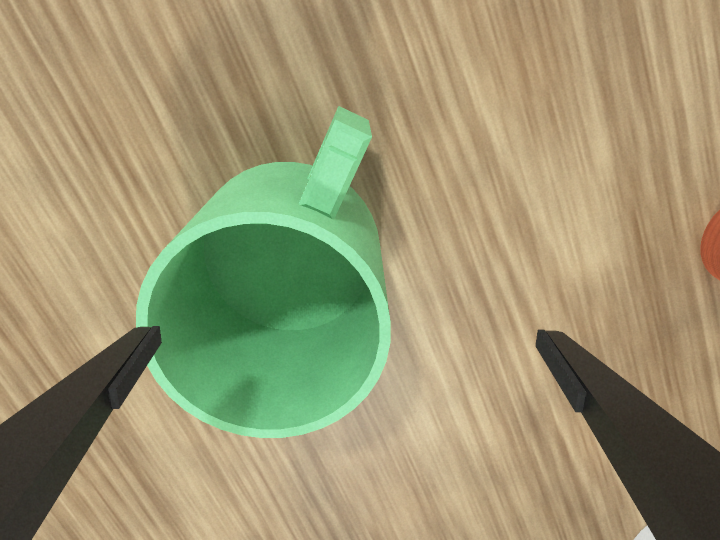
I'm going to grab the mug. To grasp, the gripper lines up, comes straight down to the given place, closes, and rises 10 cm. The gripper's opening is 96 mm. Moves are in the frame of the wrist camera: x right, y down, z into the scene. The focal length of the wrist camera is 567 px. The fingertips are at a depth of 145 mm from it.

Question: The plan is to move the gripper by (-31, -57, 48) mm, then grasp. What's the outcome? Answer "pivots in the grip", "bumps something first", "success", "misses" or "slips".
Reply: success

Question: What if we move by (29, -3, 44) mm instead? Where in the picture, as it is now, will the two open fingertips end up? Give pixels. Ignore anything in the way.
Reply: (294, 311) and (581, 314)

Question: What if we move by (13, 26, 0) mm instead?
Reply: (211, 436) and (585, 438)

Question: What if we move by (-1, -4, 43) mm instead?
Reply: (204, 307) and (493, 310)

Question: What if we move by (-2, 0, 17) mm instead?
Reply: (174, 327) and (510, 330)
